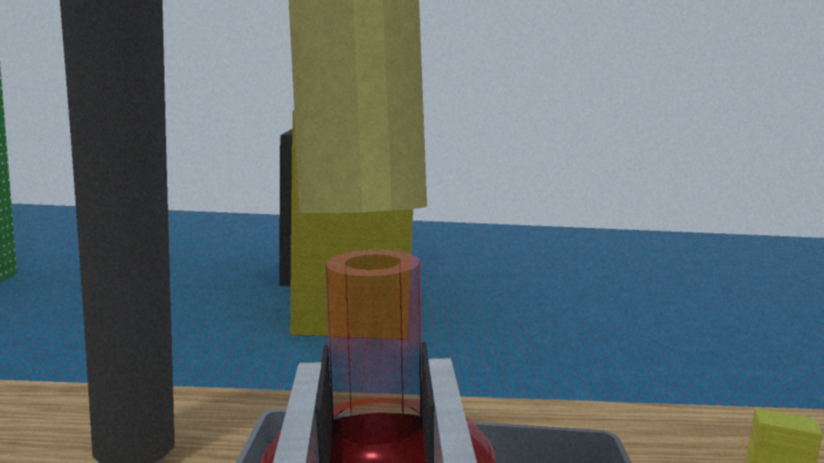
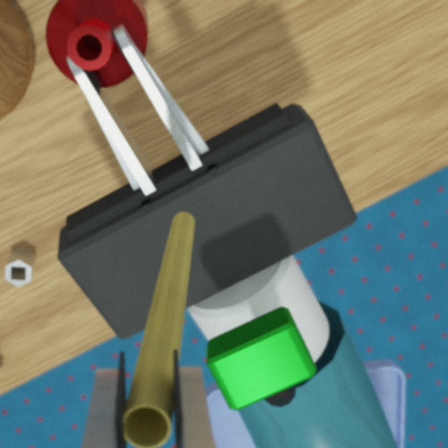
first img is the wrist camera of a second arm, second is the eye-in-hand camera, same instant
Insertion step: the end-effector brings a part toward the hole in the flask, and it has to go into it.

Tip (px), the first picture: [363, 208]
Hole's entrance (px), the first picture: [372, 261]
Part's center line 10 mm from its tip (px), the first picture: [357, 60]
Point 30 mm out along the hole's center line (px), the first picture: [368, 89]
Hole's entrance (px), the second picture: [89, 47]
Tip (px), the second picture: [183, 222]
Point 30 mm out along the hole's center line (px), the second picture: [81, 58]
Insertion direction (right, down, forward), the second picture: [-0.04, -0.36, 0.93]
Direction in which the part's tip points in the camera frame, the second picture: [0.05, -0.24, 0.97]
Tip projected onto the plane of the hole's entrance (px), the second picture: [180, 202]
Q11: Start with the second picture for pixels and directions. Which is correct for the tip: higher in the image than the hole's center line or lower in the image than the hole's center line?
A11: Lower
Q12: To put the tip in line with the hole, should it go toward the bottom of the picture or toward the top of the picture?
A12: Up
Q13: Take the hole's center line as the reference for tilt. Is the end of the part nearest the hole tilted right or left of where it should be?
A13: right
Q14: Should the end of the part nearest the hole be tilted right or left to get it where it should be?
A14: left
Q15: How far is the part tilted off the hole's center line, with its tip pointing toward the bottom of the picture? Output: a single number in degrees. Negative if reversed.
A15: 7
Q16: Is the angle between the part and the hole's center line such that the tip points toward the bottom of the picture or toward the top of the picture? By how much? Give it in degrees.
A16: Down, 7°
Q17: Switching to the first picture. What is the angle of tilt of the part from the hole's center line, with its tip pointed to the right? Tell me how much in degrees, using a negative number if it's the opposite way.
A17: 1
